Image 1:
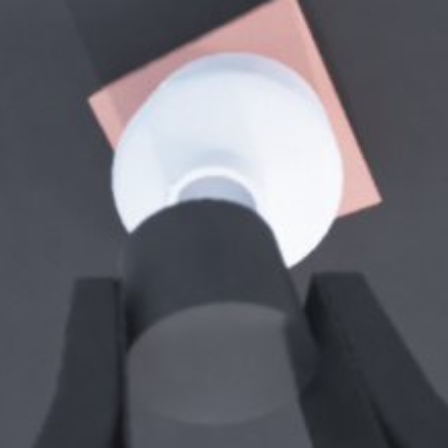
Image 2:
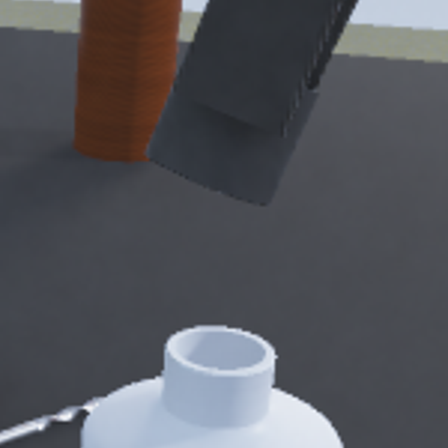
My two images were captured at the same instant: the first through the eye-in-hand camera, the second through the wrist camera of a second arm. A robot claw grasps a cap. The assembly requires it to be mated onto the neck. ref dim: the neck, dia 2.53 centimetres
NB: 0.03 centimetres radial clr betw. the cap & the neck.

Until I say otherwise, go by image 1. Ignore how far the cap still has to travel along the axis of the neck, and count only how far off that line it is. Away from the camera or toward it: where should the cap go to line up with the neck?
Away from it
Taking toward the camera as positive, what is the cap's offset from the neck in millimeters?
6.2 mm
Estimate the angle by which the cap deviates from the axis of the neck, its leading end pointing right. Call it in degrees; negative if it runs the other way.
-15.9
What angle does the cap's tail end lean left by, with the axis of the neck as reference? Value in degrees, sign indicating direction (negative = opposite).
-15.9
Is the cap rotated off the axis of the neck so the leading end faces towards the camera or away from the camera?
Towards
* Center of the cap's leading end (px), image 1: (198, 260)
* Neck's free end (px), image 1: (214, 214)
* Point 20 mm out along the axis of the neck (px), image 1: (207, 247)
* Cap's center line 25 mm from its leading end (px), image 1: (219, 368)
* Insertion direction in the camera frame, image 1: [0.30, -0.37, 0.88]
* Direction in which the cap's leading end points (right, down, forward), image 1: [0.04, -0.62, 0.78]
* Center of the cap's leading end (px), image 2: (207, 179)
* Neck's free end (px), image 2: (220, 349)
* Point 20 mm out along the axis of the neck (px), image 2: (228, 268)
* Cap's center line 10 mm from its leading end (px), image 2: (225, 135)
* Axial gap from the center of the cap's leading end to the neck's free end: 39.9 mm
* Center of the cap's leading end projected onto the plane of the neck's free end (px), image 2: (192, 345)
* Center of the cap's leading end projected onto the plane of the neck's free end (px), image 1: (214, 190)
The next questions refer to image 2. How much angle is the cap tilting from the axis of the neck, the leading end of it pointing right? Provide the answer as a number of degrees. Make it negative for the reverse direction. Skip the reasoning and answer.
-18.0
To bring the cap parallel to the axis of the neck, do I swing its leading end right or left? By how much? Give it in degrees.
Right, 18.0 degrees
